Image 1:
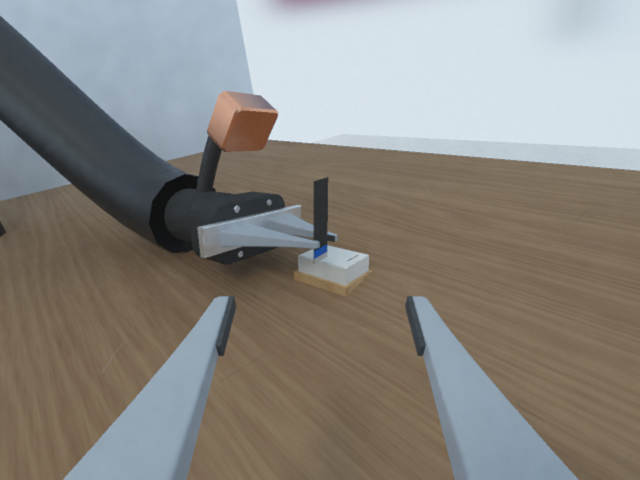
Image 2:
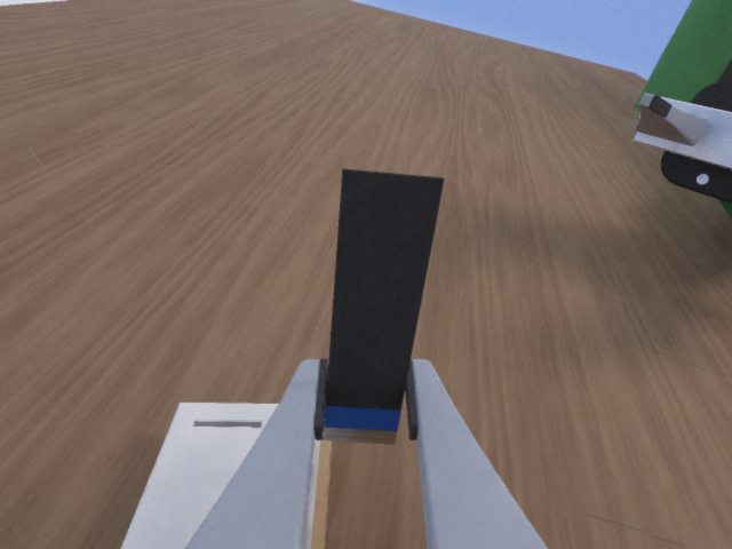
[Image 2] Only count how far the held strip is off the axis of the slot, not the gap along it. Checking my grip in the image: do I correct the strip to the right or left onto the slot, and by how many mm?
Left, 28.0 mm
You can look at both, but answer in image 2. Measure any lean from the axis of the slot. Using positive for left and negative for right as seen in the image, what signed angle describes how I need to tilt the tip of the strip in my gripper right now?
-5°
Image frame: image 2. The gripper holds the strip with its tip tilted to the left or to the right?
The tip is tilted to the left.
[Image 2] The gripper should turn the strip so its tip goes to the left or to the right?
So the tip goes to the right.
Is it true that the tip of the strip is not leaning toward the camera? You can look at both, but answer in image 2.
No
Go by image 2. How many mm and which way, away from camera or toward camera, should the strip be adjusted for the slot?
14.5 mm away from the camera.
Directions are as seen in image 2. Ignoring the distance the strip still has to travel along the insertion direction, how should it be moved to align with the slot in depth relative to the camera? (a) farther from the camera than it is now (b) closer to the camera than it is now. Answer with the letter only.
a
